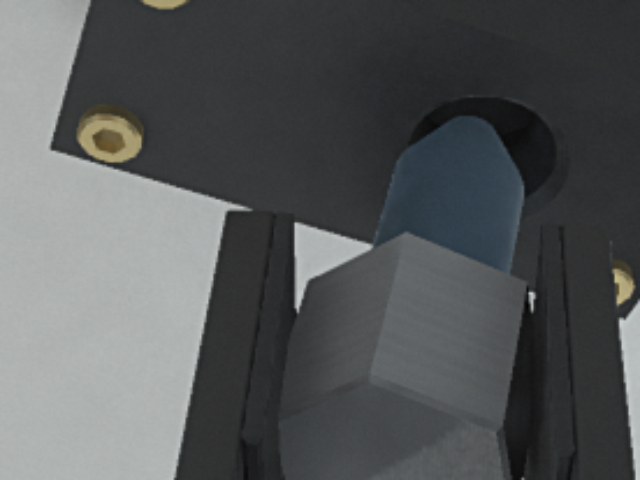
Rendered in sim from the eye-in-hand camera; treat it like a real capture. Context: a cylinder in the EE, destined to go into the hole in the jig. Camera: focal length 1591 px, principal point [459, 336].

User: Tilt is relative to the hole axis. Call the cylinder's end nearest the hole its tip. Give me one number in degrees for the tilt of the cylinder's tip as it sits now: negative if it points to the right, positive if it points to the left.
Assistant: -8°
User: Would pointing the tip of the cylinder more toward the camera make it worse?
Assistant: No
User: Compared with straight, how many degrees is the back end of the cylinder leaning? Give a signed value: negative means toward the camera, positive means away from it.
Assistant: -3°
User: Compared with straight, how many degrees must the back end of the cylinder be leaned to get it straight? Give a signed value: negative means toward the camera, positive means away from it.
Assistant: +3°
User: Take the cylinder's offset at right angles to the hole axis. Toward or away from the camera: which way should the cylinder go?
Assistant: Away from the camera
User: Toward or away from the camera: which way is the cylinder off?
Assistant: Toward the camera
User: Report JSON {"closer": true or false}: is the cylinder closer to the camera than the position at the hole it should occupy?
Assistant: {"closer": true}
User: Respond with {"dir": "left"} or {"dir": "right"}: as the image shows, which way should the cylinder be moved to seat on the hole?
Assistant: {"dir": "right"}
